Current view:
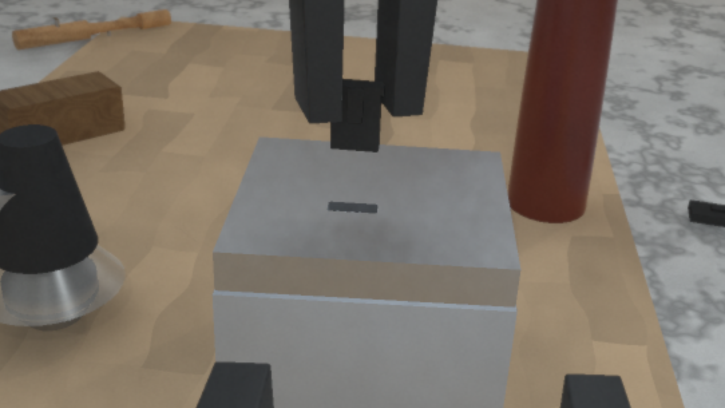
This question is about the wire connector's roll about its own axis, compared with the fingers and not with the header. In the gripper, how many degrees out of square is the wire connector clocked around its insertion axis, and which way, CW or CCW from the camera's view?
22° CW
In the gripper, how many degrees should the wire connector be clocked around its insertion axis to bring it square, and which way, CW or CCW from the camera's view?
22° CCW
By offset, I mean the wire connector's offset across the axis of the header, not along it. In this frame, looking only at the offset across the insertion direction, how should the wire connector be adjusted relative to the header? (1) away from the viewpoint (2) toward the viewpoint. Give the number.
2
